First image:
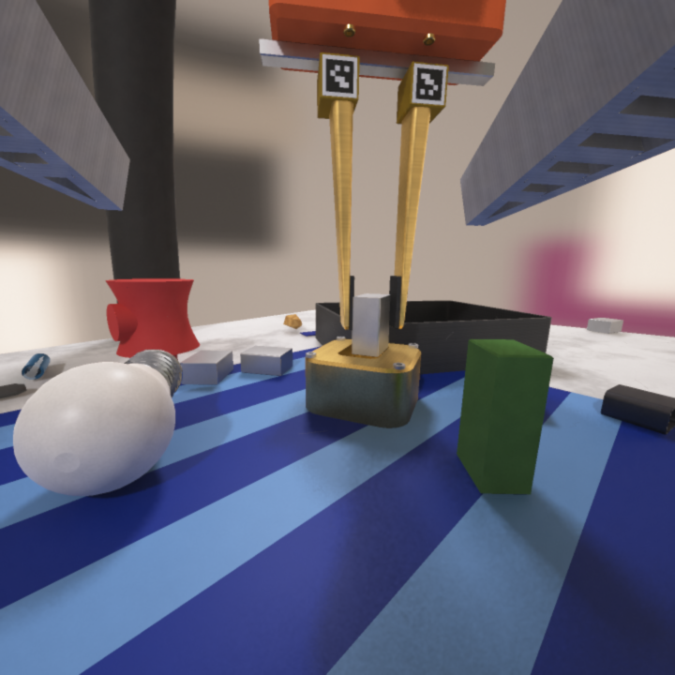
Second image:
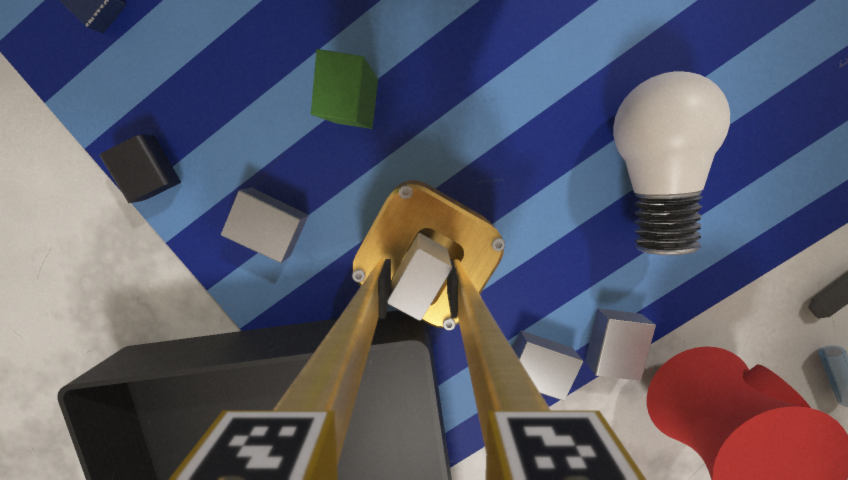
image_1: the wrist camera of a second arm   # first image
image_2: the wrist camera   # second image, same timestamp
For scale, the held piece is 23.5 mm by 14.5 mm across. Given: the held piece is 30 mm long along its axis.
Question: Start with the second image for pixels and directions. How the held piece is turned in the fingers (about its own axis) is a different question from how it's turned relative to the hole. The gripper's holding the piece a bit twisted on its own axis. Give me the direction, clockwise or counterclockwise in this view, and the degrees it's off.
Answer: Clockwise, 30°

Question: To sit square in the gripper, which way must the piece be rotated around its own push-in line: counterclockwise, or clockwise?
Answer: It must be rotated counterclockwise, by 30 degrees.

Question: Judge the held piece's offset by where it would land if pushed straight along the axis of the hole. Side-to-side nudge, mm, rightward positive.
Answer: 3.2 mm

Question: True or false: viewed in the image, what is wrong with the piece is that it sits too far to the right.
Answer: False

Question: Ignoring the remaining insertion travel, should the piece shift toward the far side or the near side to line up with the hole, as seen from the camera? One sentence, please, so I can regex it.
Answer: It should shift toward the far side.

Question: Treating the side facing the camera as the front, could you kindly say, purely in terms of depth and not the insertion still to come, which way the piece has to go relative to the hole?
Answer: Toward the back
